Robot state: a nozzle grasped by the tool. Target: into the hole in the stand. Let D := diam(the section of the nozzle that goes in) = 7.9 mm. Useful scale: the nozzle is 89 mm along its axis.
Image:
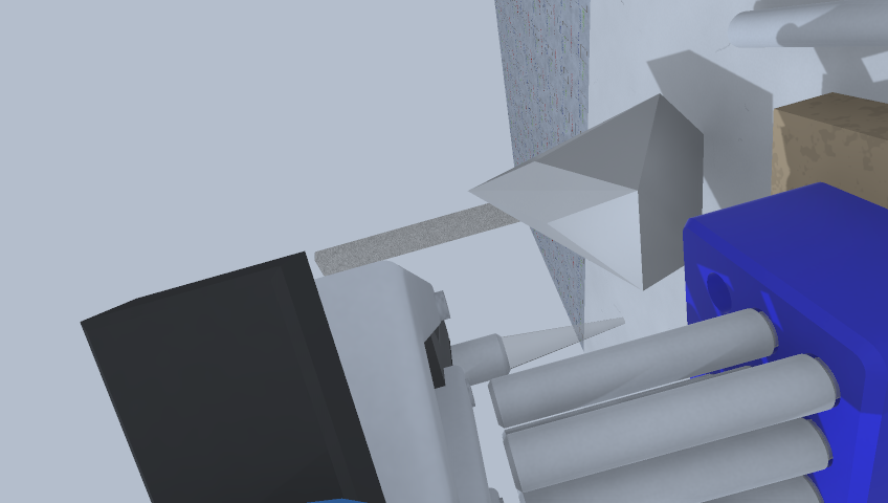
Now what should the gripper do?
It's lined up and straight, so guide it straight in.

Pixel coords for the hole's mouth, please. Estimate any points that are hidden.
[718, 292]

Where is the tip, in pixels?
[623, 320]

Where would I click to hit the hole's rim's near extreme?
[728, 290]

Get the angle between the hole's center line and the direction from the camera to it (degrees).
66

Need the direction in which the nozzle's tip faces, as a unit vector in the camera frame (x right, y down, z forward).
[0.96, -0.27, -0.02]

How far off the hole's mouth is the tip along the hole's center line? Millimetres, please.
23.6 mm

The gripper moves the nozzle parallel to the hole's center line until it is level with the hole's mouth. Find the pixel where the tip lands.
[719, 294]

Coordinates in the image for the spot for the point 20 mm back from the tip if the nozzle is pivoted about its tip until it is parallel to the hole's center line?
[543, 342]
